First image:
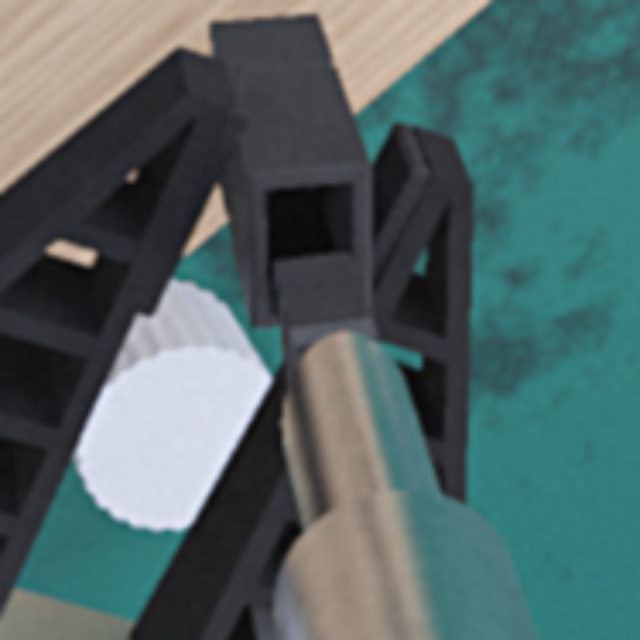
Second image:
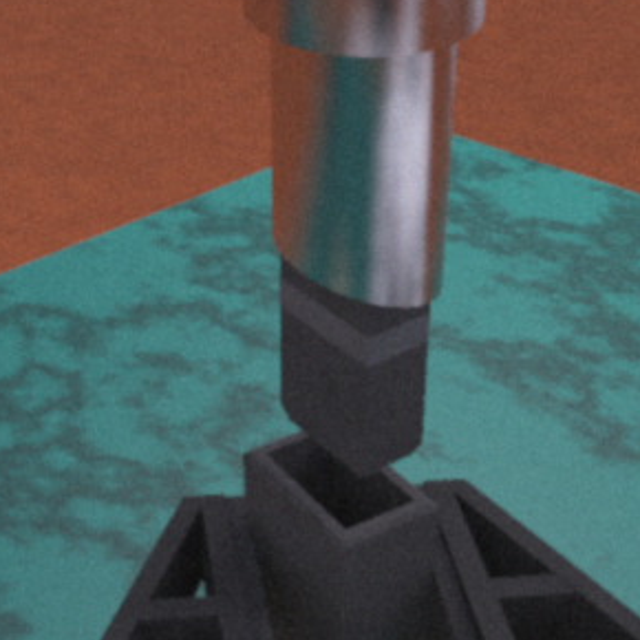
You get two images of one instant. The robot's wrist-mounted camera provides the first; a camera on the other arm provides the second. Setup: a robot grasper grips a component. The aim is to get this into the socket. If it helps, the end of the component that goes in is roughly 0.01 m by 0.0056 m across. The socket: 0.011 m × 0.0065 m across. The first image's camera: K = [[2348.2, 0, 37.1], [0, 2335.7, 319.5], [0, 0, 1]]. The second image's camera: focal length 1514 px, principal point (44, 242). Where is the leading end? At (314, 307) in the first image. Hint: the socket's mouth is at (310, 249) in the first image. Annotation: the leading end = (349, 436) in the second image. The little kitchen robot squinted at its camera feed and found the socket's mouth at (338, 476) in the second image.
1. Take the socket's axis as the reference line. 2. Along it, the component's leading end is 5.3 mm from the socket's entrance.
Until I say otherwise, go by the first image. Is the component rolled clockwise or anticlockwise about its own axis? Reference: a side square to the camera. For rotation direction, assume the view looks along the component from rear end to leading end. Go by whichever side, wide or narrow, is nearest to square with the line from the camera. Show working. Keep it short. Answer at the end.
Across its leading end, its midline runs from (282, 311) to (347, 303)
Square to the camera, that would run from (283, 316) to (346, 299)
So it's rolled about 9° clockwise
Final answer: clockwise
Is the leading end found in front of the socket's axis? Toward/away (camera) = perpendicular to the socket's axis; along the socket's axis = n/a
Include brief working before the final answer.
The first image: leading end at (314, 307), socket at (310, 249)
The second image: leading end at (349, 436), socket at (338, 476)
Let g be the gap along the axis, d the offset away from the first image's camera, and s the offset to the right in the first image
s ≈ -0.8 mm
In the first image it looks 4.2 mm out along the axis: 0.51 g + 0.86 d = 4.2
In the second image it looks 3.0 mm out along the axis: 0.78 g - 0.42 d + 0.47 s = 3.0
Solving: g = 5.3 mm, d = 1.8 mm
Final answer: no
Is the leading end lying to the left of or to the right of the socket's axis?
left
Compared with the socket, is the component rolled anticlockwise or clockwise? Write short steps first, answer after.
Across its leading end, its midline runs from (282, 311) to (347, 303)
Matched to the socket, that would run from (282, 310) to (347, 305)
So it's rolled about 3° anticlockwise
Final answer: anticlockwise
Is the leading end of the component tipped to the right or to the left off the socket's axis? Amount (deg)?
0°
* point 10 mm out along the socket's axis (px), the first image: (329, 317)
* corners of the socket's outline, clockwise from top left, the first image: (265, 188), (353, 181), (354, 309), (268, 316)
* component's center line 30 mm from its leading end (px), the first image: (381, 550)
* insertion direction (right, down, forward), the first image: [-0.04, -0.51, 0.86]
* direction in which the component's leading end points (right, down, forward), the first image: [-0.04, -0.51, 0.86]
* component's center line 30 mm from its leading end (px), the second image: (358, 79)
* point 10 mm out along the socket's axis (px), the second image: (340, 373)
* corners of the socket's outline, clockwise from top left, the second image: (265, 453), (331, 427), (415, 500), (345, 529)
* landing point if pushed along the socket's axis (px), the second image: (347, 491)
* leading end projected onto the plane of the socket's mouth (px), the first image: (305, 271)
